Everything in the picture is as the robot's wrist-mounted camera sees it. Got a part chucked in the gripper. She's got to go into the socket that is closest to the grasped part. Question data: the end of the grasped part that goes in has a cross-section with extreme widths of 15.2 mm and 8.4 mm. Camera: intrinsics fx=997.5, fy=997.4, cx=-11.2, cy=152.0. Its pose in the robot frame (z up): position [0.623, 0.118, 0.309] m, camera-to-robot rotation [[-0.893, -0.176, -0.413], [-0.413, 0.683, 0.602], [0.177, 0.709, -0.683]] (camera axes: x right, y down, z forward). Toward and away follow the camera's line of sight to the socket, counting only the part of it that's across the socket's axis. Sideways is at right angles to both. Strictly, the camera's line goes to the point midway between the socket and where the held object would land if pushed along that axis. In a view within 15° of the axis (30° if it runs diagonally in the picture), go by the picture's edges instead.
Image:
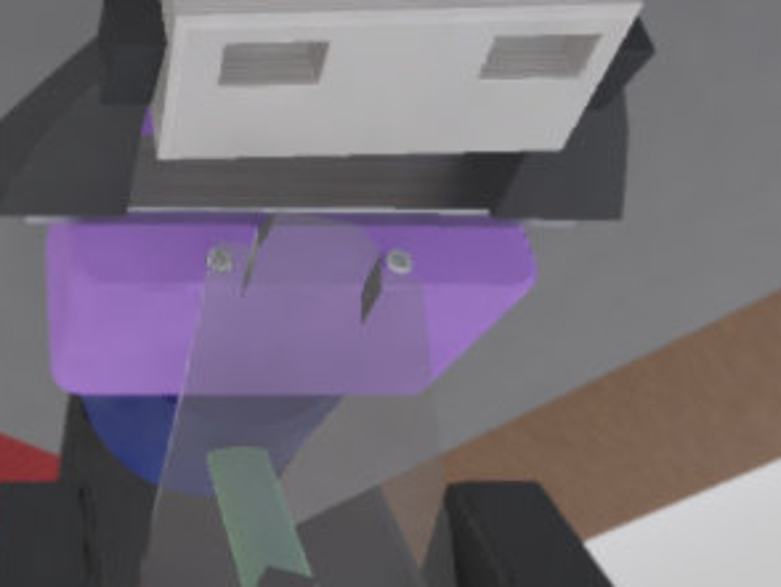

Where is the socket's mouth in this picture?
(272, 65)

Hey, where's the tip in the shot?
(312, 229)

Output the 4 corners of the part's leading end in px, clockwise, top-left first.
(277, 209), (359, 224), (347, 250), (268, 234)

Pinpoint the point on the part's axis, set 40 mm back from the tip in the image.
(294, 525)

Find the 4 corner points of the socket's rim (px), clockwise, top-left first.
(225, 44), (331, 42), (318, 85), (217, 88)

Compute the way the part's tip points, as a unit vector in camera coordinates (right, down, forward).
[0.25, -0.75, 0.62]

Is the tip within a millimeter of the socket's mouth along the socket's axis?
no

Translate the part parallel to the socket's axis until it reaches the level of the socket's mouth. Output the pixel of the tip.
(270, 80)

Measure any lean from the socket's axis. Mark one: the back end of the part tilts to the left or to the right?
left

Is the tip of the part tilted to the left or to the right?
The tip is tilted to the right.

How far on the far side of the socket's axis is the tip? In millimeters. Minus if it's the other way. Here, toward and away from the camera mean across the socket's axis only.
2.8

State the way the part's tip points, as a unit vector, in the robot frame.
[-0.35, -0.24, -0.91]

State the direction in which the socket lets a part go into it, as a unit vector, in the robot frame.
[-0.15, -0.09, -0.98]

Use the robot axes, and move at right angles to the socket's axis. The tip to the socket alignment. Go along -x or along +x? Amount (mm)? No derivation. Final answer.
+x, 1.5 mm

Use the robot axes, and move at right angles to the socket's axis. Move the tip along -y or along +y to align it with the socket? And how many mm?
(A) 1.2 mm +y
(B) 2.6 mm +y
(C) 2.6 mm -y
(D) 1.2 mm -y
C

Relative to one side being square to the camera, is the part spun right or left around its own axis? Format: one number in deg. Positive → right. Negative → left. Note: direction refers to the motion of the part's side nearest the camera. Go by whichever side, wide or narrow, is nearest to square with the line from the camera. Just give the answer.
11
